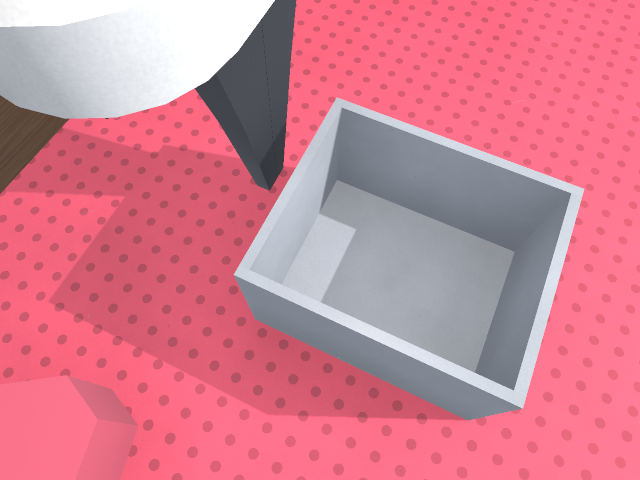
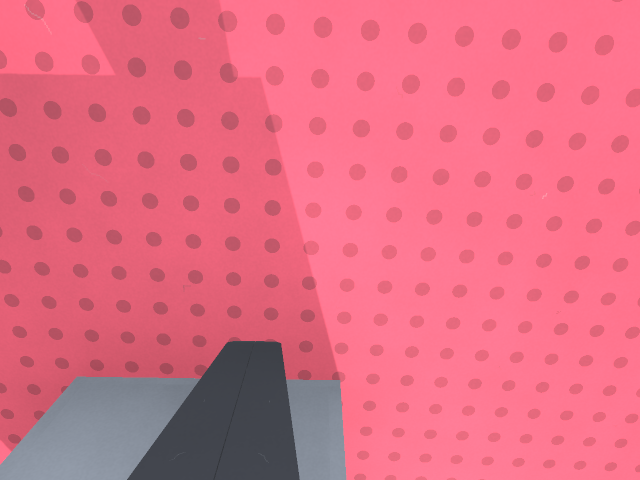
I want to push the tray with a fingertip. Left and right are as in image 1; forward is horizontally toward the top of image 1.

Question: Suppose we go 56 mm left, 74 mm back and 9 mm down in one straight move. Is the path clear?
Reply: Yes.
